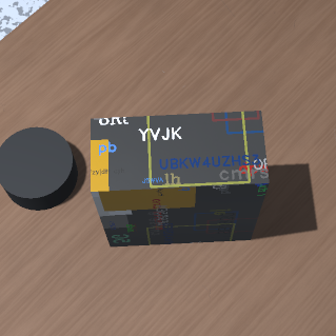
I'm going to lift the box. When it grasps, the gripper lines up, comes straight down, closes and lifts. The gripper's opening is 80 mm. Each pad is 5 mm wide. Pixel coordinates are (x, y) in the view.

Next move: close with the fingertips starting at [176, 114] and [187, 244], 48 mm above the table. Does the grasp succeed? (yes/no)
yes
